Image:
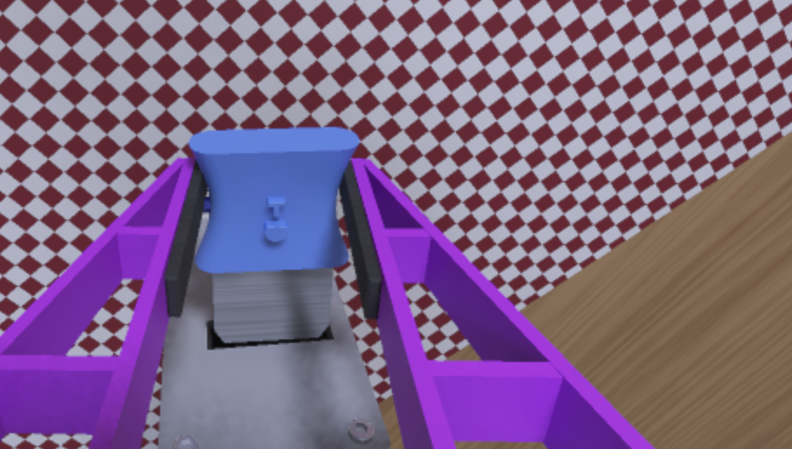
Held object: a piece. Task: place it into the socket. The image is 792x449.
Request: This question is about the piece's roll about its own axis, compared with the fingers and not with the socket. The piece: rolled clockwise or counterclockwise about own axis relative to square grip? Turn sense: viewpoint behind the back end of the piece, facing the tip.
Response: Counterclockwise

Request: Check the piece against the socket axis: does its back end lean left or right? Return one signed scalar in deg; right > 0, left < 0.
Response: 0

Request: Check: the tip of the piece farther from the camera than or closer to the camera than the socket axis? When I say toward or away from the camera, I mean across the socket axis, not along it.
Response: Closer

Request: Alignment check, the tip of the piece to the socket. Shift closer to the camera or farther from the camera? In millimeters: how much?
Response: Farther, 3.2 mm

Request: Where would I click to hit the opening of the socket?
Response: (269, 330)

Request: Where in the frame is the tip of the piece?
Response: (270, 332)

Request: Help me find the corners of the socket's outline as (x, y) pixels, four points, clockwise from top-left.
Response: (210, 323), (322, 314), (329, 336), (211, 346)

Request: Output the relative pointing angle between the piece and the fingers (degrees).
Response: 90°

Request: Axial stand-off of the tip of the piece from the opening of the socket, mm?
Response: 2.3 mm

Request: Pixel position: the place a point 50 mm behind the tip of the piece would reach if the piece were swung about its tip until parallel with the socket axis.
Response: (272, 145)

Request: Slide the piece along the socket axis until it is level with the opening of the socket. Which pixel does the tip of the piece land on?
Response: (270, 339)

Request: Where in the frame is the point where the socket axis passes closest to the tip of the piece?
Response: (269, 322)
